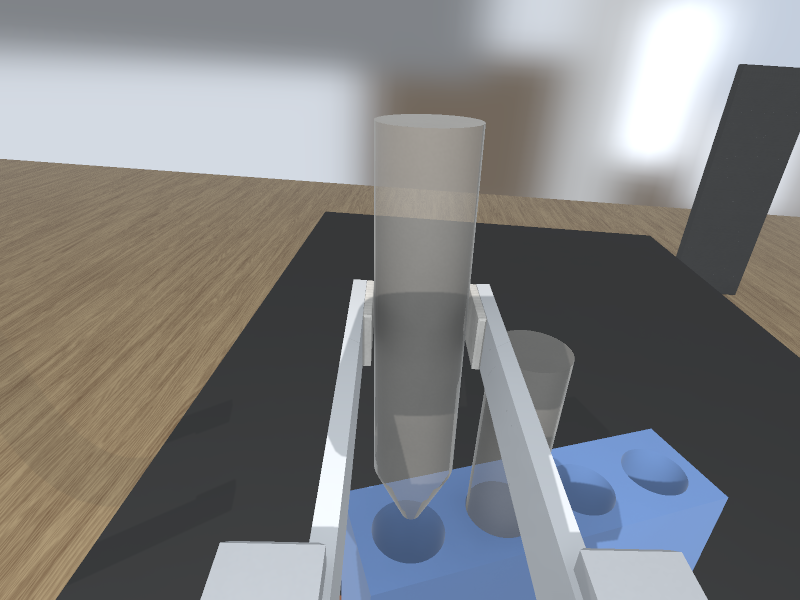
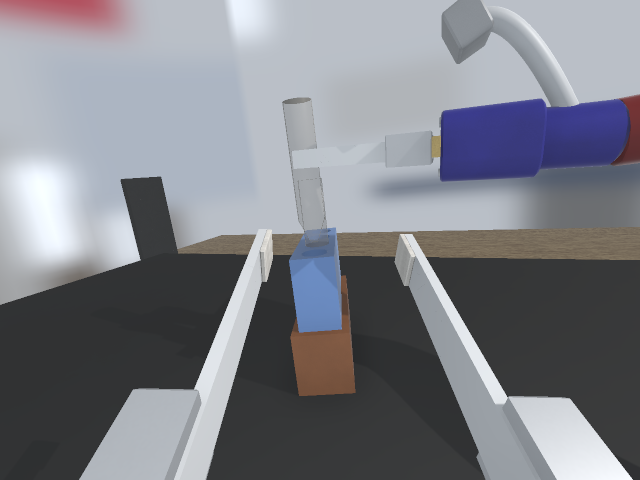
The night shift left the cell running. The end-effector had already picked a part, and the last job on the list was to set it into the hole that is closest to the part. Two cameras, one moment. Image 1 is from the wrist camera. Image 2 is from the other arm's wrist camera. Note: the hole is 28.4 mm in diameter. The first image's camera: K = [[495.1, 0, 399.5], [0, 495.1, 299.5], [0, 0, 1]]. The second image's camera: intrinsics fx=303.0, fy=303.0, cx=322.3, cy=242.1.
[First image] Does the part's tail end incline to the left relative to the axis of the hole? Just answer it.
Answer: yes

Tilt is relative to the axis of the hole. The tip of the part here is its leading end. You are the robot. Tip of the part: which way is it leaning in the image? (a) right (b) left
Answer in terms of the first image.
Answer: a

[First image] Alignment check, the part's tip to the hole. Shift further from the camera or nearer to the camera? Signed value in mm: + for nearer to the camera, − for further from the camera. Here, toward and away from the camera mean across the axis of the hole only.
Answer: -1.4

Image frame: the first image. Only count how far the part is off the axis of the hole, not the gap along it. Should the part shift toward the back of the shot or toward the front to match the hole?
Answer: Toward the back

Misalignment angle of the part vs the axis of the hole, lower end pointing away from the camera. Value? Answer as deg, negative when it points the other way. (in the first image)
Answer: +0.6
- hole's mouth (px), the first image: [408, 529]
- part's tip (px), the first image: [410, 511]
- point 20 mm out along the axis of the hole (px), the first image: [412, 491]
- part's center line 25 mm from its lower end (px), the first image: [413, 461]
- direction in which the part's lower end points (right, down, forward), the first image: [-0.02, 0.89, 0.45]
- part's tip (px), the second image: [314, 242]
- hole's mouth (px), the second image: [314, 252]
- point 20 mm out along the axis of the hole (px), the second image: [312, 234]
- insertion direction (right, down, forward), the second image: [0.11, 0.97, 0.22]
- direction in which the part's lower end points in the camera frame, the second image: [0.11, 0.96, 0.25]
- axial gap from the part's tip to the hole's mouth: 11.5 mm
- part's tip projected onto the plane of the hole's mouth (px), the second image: [315, 252]
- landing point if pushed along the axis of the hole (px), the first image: [408, 532]
